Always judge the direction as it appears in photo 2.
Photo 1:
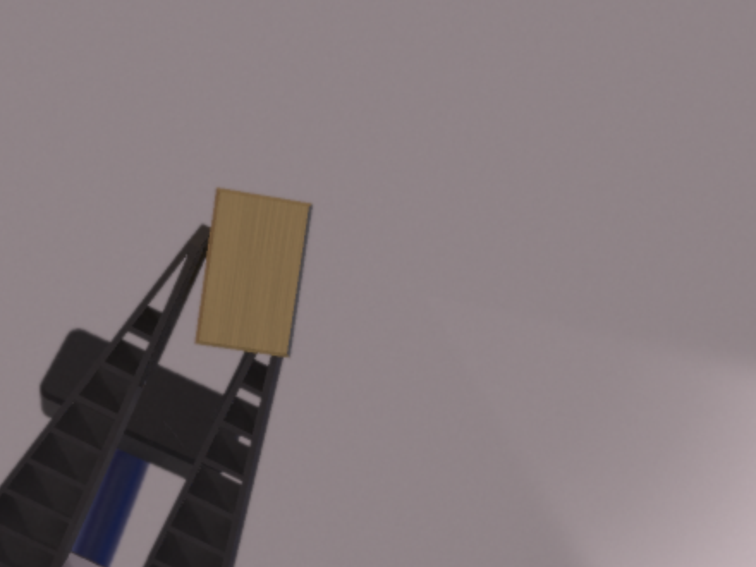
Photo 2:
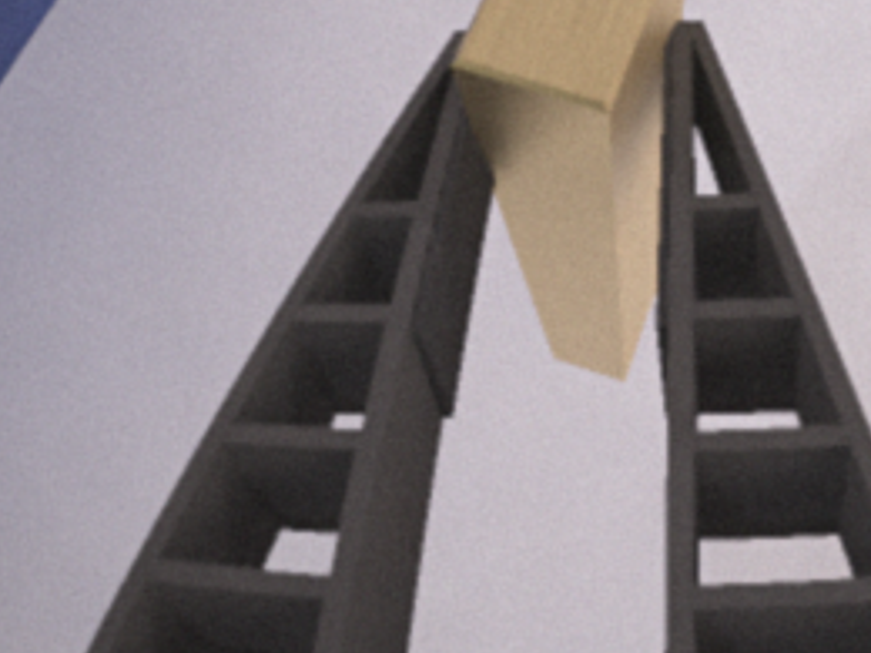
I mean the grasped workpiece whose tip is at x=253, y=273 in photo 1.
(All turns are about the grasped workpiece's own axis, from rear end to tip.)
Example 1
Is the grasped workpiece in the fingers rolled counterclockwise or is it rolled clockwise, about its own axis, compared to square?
clockwise
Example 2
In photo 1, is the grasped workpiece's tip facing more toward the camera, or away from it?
toward
